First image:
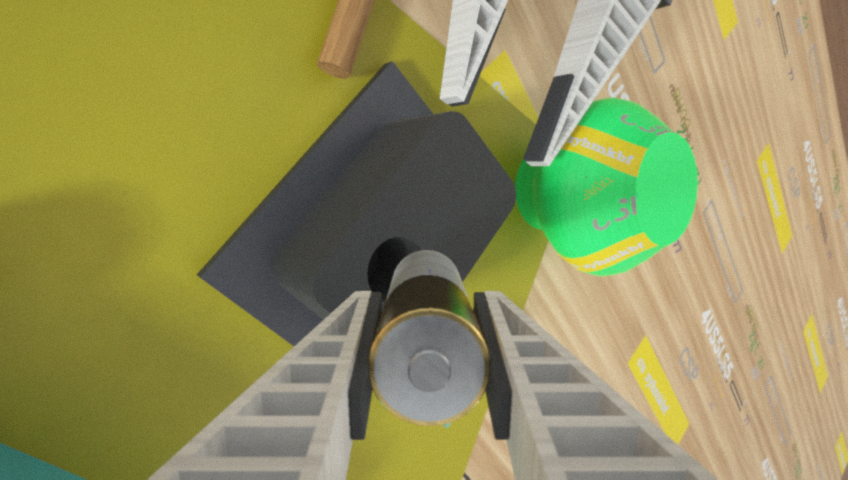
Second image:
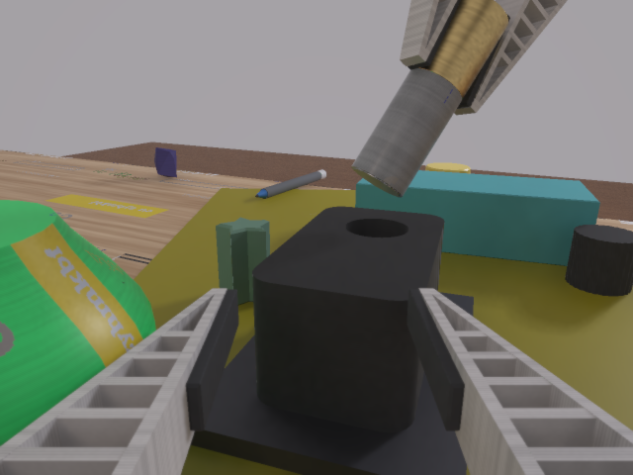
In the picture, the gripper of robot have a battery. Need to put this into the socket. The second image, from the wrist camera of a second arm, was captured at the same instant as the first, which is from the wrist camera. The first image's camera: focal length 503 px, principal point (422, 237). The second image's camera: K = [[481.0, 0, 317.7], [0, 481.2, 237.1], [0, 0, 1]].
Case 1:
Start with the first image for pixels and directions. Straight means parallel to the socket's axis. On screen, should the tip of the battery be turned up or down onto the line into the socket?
down
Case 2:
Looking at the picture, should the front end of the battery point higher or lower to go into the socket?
lower
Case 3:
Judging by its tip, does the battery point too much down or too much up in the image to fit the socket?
up
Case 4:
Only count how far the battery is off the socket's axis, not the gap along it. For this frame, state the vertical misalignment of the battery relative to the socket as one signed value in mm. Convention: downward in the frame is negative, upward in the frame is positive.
-1.3 mm
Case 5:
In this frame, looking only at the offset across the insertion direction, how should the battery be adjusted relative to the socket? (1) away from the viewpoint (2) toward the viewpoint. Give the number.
2
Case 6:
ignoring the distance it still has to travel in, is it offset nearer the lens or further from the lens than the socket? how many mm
further from the lens, 0.8 mm
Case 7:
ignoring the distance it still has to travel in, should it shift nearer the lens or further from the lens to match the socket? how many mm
nearer the lens, 0.8 mm
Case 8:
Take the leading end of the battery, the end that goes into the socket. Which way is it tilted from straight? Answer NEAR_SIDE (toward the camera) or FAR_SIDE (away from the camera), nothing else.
FAR_SIDE
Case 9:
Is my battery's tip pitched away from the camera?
Yes.
